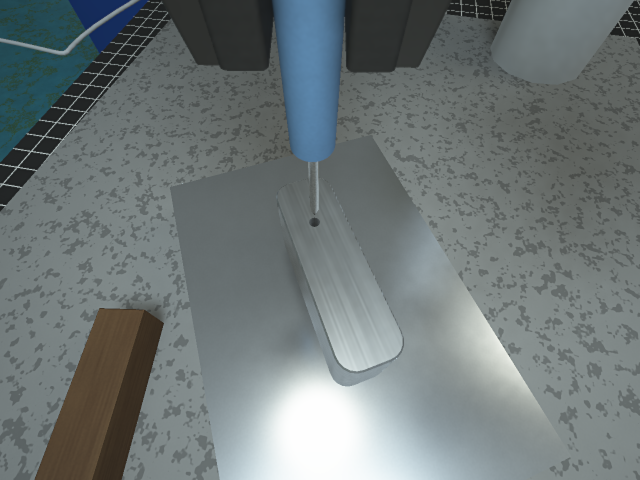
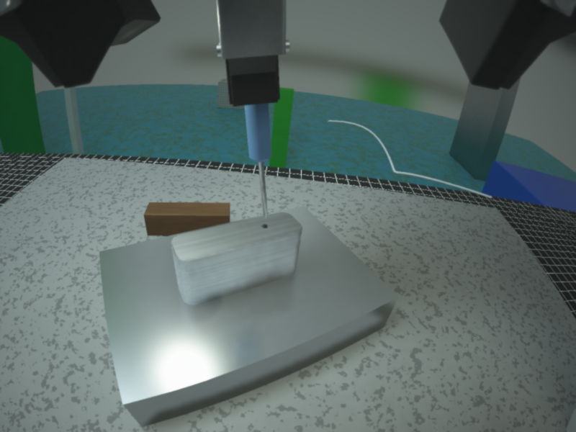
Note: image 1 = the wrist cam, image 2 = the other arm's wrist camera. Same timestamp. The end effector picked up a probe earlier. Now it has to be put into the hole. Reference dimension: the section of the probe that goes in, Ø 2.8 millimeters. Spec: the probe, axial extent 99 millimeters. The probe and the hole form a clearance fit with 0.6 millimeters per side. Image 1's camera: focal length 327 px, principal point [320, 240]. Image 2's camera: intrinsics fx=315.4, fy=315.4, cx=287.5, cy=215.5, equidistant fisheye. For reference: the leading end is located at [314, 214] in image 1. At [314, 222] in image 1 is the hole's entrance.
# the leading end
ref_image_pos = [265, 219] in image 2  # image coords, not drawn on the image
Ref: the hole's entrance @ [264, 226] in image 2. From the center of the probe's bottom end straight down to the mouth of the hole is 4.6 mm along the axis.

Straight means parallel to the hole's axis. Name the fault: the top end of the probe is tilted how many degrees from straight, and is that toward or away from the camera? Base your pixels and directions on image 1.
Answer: 8 degrees toward the camera

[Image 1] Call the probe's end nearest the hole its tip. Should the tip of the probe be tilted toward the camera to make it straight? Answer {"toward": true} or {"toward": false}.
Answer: {"toward": true}

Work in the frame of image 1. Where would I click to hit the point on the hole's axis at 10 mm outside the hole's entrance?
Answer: [314, 206]

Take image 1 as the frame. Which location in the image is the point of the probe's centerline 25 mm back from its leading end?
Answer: [313, 175]

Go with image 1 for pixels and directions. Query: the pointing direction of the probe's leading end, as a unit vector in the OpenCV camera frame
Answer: [0.00, 0.38, 0.93]

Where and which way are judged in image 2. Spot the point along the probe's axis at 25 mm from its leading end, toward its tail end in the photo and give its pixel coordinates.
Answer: [262, 180]

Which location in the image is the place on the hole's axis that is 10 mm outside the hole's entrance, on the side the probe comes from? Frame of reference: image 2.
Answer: [265, 211]

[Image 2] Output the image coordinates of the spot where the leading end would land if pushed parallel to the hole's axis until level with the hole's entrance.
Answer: [265, 226]

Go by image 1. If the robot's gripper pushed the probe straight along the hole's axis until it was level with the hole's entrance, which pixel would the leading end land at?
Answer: [314, 221]

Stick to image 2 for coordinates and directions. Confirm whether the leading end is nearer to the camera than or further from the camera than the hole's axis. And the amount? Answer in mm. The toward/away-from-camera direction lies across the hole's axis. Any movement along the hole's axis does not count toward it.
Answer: 0 mm
